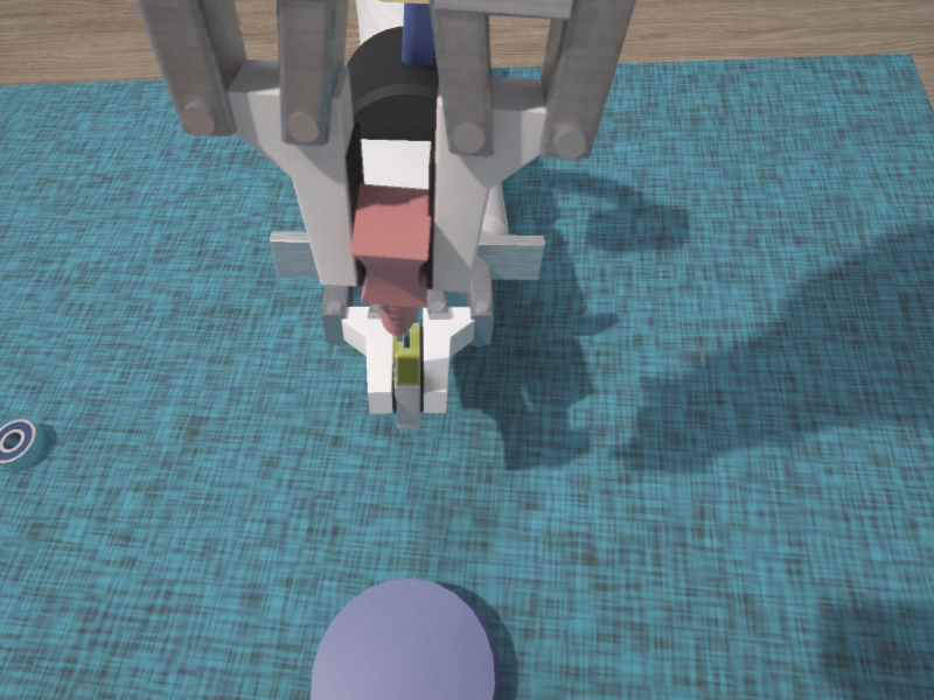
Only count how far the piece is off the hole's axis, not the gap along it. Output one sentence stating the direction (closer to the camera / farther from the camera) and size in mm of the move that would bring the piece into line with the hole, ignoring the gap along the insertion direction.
Move it 9 mm farther from the camera.
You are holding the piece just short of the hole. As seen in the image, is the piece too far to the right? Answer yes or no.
No
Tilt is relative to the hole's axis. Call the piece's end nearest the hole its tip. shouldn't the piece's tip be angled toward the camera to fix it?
yes
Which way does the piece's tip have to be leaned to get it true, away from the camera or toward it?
Toward
